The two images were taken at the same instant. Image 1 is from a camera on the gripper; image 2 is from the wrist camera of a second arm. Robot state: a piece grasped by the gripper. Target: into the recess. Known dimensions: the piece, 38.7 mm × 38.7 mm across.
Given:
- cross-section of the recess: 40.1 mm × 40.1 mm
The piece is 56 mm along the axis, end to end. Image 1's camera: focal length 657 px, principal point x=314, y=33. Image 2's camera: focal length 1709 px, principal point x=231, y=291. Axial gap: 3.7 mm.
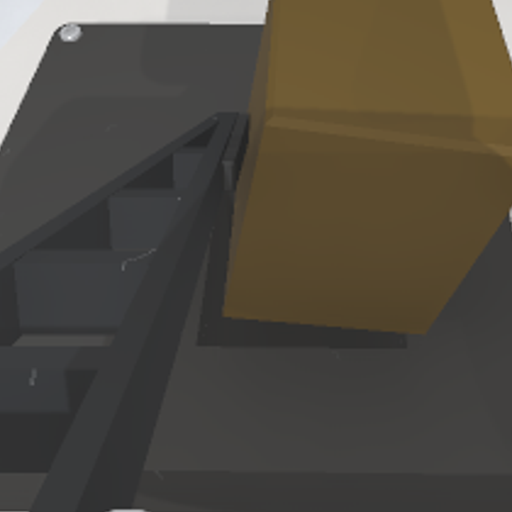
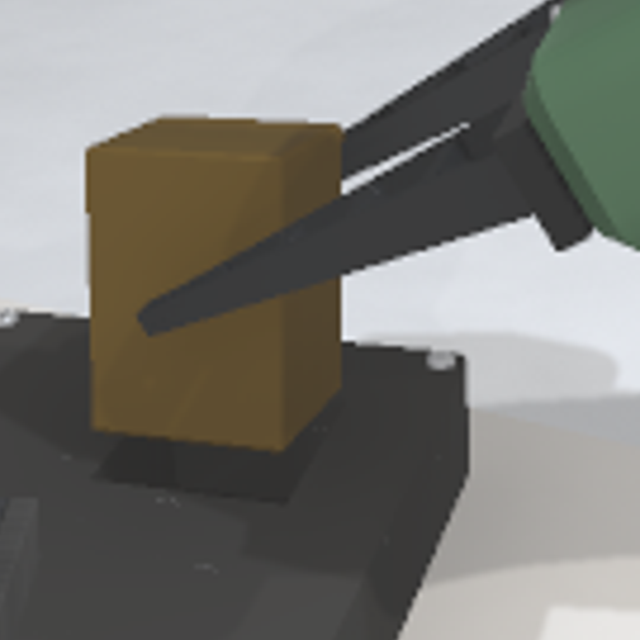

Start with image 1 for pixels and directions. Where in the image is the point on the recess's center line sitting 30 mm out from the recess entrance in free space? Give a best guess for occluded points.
x=302, y=164
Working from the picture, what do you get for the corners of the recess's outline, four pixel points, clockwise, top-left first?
x=220, y=173, x=391, y=174, x=407, y=348, x=195, y=346
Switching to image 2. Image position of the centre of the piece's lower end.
x=221, y=412
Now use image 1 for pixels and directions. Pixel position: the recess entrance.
x=303, y=251
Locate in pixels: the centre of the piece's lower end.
x=323, y=236
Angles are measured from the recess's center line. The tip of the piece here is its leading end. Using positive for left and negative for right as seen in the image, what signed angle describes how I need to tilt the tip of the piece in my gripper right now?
-11°
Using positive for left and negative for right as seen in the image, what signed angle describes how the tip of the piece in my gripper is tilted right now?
11°
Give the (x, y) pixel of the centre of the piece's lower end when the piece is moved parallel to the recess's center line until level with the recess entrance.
x=323, y=245
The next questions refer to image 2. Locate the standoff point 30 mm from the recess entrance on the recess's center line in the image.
x=209, y=304
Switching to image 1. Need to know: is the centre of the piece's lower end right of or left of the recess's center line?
Right
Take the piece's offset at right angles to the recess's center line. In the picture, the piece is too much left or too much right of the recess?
Too much right
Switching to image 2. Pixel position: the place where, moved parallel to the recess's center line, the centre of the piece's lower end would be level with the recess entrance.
x=222, y=428
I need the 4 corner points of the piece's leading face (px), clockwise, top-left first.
x=100, y=432, x=169, y=376, x=334, y=393, x=279, y=452
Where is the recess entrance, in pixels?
x=221, y=439
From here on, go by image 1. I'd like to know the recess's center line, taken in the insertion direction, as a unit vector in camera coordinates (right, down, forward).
[0.00, 0.75, 0.66]
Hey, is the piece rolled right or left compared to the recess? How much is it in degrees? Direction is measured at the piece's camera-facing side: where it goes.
1° right
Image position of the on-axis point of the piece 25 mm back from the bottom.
x=350, y=164
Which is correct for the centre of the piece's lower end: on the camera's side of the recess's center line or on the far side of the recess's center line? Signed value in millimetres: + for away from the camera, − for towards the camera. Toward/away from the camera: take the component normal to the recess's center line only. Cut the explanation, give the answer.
1
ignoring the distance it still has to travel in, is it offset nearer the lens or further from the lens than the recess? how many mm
further from the lens, 1 mm
